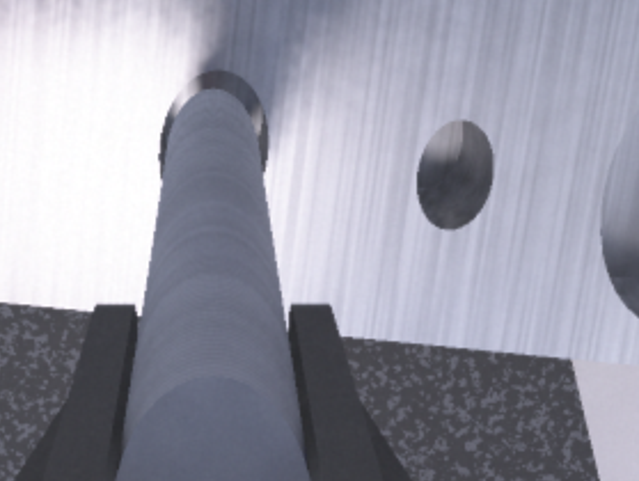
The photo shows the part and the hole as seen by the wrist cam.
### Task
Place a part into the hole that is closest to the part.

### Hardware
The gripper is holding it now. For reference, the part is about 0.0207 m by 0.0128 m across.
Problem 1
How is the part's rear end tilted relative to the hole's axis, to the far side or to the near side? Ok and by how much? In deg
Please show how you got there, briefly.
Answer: Leading end at (213, 162)
50 mm back along its center line: (213, 334)
If it were straight, that would be at (213, 334)
The difference has a component of 0.1 px to the far side
At about 10.56 px/mm, that's 0.1 / 10.56 = 0.0 mm
Its rear end leans asin(0.0 / 50) = 0° that way
Answer: 0°

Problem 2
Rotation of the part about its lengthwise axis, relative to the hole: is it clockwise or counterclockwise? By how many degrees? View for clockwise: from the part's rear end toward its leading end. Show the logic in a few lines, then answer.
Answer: Across its leading end, its midline runs from (166, 162) to (259, 162)
Matched to the hole, that would run from (166, 157) to (259, 167)
So it's rolled about 6° counterclockwise
Answer: 6° counterclockwise

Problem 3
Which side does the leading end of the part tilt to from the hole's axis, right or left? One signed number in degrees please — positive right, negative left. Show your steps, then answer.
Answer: Leading end at (213, 162)
50 mm back along its center line: (213, 334)
If it were straight, that would be at (213, 334)
The difference has a component of 0.0 px left
At about 11.35 px/mm, that's 0.0 / 11.35 = 0.0 mm
Its rear end leans asin(0.0 / 50) = 0° that way
Answer: 0

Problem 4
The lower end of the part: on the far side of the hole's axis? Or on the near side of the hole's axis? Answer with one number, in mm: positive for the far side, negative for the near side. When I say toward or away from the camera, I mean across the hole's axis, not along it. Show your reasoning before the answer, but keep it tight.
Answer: Leading end at (213, 162), hole at (213, 150)
Gap along the axis ≈ 3.8 mm
Pushed straight in, it lands at (213, 154)
Its miss has a component of 3.4 px to the far side
Scale that way ≈ 6.87 px/mm
Offset = 3.4 / 6.87 = 0.5 mm
Answer: 0.5
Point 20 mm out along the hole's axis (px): (213, 199)
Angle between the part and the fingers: 3°
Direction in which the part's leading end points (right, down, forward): [0.00, -0.18, 0.98]
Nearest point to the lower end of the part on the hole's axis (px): (213, 158)
